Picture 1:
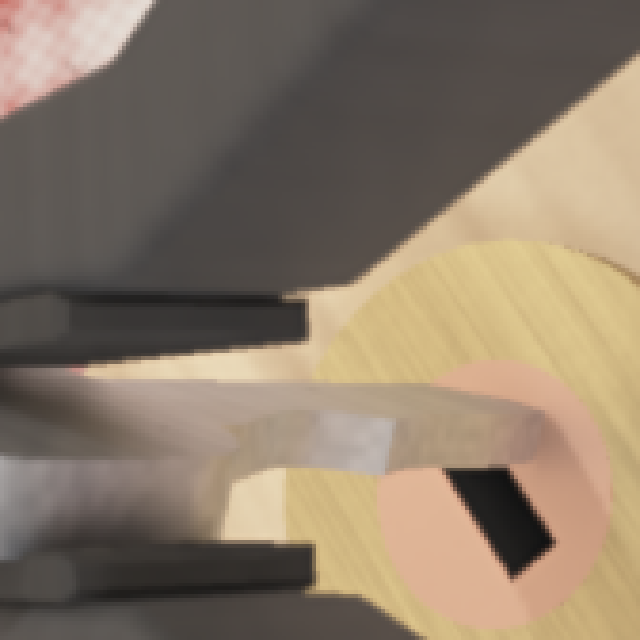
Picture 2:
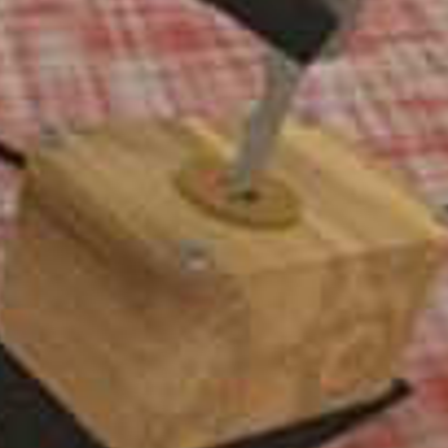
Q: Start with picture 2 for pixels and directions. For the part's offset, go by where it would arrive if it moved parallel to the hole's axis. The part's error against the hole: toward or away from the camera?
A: Toward
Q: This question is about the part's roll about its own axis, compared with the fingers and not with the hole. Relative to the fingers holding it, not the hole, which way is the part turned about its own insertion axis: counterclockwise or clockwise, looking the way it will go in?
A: Clockwise
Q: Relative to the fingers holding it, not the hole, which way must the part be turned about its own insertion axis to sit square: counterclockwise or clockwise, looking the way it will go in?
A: Counterclockwise
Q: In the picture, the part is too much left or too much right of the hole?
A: Too much left
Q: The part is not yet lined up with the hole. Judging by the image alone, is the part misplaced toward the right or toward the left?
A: Toward the left
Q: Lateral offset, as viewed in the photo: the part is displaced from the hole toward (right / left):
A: Left
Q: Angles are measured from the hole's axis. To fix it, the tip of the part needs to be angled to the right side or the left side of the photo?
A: It needs to be angled to the right side.
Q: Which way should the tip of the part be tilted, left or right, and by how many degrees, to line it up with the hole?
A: Right, 3 degrees
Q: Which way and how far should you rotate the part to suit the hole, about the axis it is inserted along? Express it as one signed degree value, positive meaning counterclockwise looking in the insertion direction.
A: -36°
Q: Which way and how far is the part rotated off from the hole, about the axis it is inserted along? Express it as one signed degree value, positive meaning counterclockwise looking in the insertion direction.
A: +36°
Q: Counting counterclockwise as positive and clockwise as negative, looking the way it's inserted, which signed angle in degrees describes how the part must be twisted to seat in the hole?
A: -36°
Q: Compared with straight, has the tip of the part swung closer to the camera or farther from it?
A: closer
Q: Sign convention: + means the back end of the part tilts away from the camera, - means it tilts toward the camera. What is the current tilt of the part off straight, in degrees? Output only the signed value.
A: +5
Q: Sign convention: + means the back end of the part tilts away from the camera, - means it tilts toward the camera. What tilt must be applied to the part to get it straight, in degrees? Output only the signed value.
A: -5
